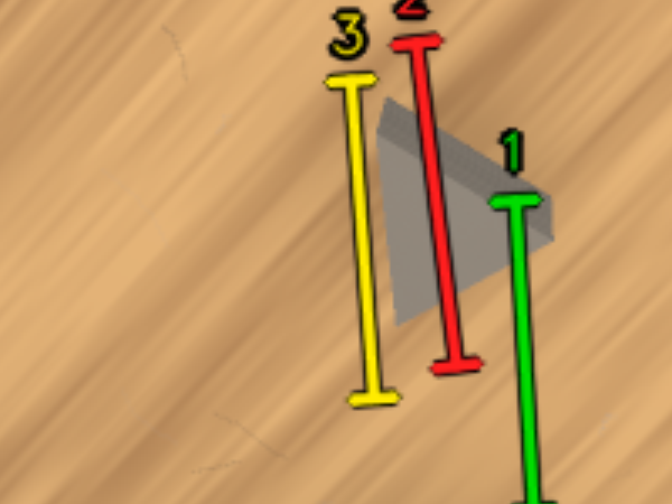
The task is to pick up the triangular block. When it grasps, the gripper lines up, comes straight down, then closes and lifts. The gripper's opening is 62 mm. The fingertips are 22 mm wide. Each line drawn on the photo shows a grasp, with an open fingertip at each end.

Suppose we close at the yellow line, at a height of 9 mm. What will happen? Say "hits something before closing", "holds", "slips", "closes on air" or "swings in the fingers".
holds
